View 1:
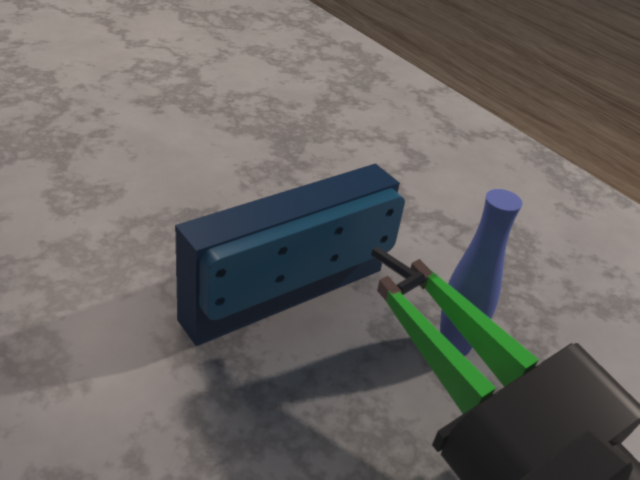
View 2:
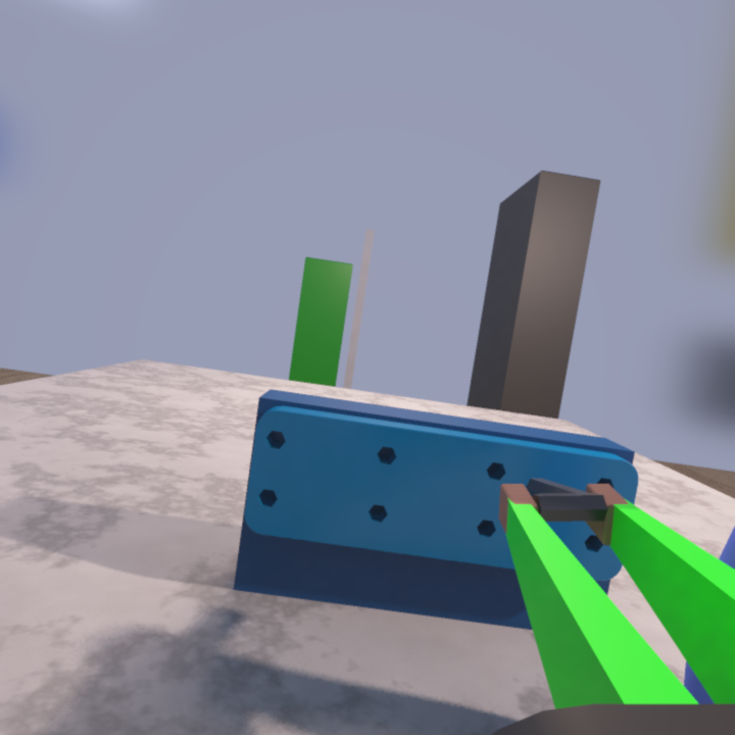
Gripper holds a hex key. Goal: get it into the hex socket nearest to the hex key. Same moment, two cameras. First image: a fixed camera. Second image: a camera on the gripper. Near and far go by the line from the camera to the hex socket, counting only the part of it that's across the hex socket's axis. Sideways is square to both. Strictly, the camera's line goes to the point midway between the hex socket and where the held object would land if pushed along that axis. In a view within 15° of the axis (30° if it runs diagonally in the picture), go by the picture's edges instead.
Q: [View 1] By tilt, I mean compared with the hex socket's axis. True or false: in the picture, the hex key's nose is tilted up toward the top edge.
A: False

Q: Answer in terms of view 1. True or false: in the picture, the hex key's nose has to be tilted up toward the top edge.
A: True

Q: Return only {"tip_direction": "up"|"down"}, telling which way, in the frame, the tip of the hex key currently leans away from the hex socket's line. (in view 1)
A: {"tip_direction": "down"}

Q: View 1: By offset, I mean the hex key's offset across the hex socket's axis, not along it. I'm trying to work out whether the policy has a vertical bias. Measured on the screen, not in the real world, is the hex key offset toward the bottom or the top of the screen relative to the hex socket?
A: Top

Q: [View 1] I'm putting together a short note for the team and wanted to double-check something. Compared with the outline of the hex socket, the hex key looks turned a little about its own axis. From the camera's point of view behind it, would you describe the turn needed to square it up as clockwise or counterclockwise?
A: Clockwise

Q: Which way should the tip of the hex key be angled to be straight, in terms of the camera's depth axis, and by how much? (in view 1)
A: Toward the camera, 8°
